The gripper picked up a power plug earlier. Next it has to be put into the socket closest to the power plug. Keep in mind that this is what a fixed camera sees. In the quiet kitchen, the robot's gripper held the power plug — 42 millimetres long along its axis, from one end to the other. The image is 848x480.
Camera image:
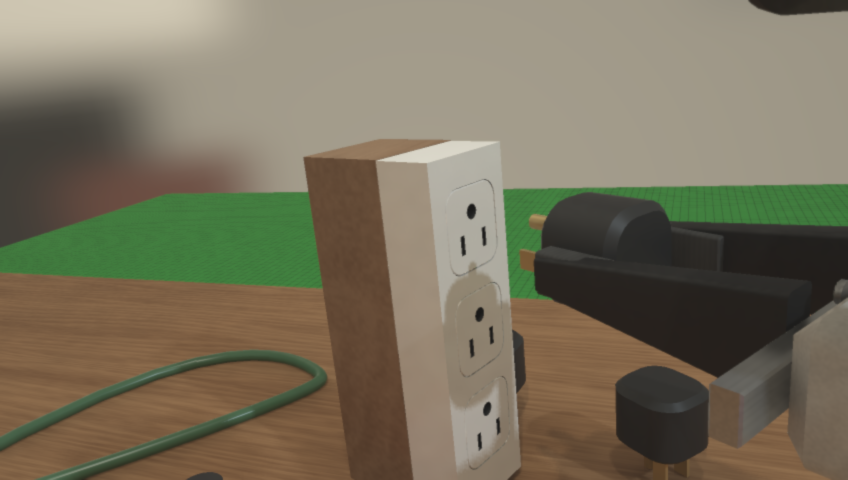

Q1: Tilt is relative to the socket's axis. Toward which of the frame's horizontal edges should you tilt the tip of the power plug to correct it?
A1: Toward the bottom edge
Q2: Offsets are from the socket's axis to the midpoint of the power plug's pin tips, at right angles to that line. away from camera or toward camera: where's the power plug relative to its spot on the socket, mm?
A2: toward camera, 4.2 mm
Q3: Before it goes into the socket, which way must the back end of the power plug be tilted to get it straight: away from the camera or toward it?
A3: The back end must be tilted 11° away from the camera.
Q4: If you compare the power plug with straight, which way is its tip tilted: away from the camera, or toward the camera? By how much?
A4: Away from the camera, 11 degrees
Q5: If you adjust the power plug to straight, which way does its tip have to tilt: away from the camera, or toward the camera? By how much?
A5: Toward the camera, 11 degrees
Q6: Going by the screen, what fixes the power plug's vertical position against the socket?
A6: Bring it higher
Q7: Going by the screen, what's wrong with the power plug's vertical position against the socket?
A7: It's low
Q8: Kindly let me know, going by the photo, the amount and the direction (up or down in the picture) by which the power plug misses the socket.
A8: Down, 1.3 mm
